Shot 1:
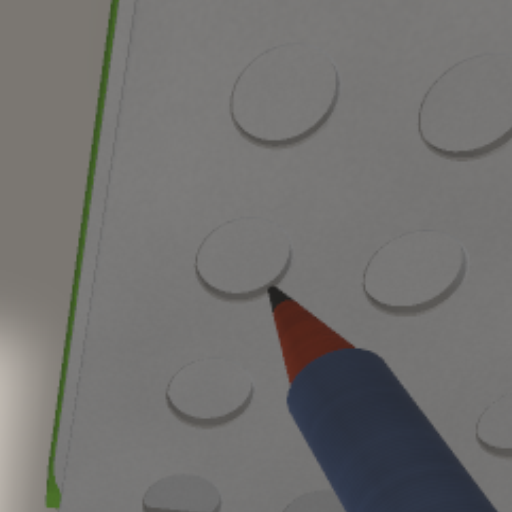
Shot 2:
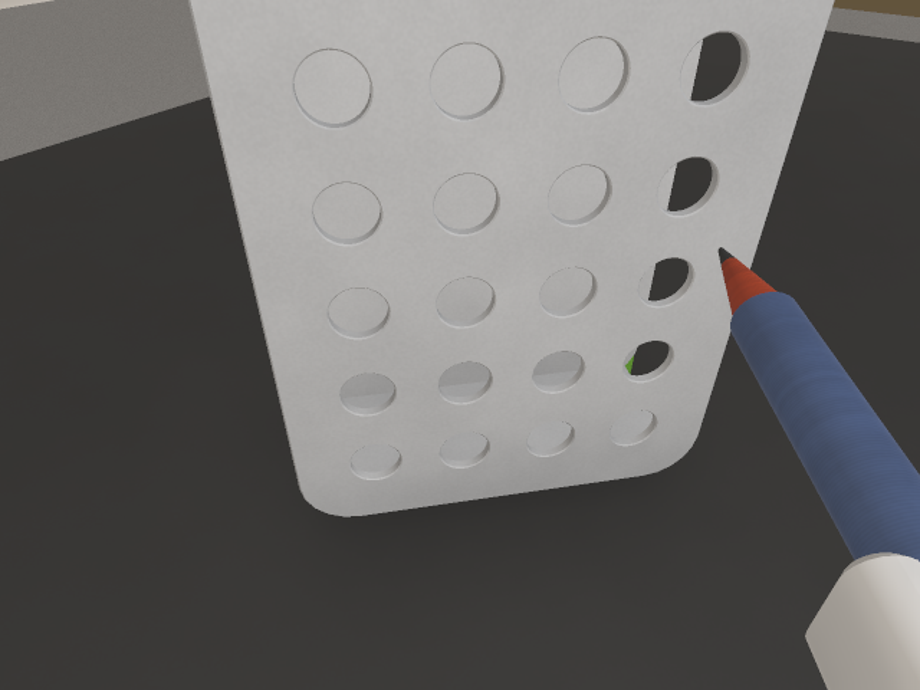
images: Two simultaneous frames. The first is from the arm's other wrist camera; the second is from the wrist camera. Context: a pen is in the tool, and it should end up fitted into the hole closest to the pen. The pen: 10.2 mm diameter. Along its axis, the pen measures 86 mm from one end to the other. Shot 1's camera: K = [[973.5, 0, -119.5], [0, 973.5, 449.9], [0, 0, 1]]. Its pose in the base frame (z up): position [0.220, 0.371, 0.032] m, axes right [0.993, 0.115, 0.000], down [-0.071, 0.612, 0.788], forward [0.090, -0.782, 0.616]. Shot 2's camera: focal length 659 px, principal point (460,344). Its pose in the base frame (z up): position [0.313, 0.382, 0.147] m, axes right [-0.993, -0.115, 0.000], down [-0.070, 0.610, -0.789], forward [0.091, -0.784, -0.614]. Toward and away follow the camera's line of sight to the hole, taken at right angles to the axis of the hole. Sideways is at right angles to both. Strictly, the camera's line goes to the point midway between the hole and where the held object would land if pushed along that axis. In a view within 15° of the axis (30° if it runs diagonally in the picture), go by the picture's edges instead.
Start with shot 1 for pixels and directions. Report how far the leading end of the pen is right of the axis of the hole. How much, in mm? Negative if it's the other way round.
+2.3
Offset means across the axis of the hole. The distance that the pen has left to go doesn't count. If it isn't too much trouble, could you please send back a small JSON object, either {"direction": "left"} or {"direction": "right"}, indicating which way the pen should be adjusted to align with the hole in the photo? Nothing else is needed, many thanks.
{"direction": "left"}
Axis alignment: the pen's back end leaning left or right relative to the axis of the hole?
right
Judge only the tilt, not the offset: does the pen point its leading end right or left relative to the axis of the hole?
left
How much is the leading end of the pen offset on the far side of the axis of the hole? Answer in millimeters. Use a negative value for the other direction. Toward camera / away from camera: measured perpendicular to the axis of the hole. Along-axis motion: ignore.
-3.9
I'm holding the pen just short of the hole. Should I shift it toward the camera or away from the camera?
I should shift it away from the camera.
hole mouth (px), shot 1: (244,261)
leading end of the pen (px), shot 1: (272,289)
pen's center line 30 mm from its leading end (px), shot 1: (371,441)
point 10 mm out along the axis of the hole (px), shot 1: (253,297)
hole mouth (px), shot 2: (688,188)
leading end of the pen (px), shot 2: (720,249)
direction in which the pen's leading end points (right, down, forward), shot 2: [0.00, -0.62, 0.79]
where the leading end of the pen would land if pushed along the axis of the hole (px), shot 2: (681,209)
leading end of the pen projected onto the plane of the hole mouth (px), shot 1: (255,230)
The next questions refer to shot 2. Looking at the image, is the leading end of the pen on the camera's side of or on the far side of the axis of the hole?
far side
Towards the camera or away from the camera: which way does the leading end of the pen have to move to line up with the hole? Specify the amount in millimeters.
towards, 2.7 mm
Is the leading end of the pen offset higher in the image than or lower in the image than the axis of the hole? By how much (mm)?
lower, 3.7 mm
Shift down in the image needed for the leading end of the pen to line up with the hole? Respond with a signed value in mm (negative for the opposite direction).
-3.7
